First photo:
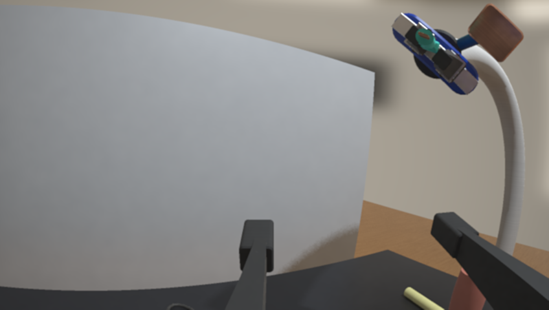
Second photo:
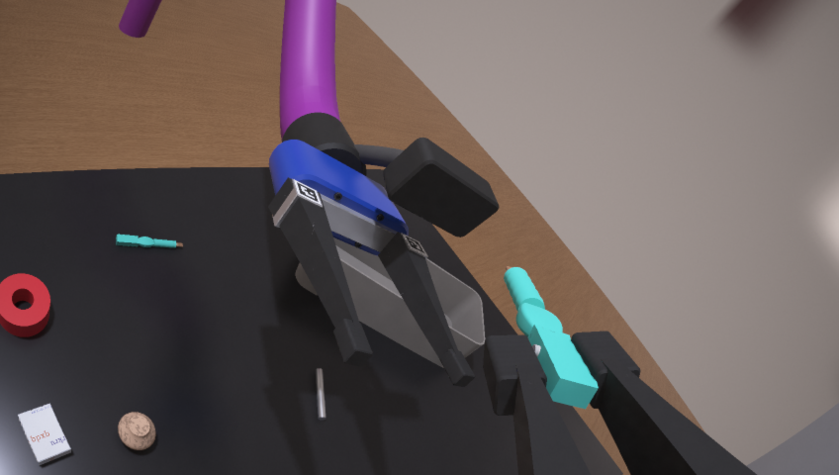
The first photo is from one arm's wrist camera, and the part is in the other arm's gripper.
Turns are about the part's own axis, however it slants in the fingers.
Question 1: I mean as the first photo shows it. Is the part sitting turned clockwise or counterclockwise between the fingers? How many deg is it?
Counterclockwise, 20°
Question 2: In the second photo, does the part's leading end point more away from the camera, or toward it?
Away
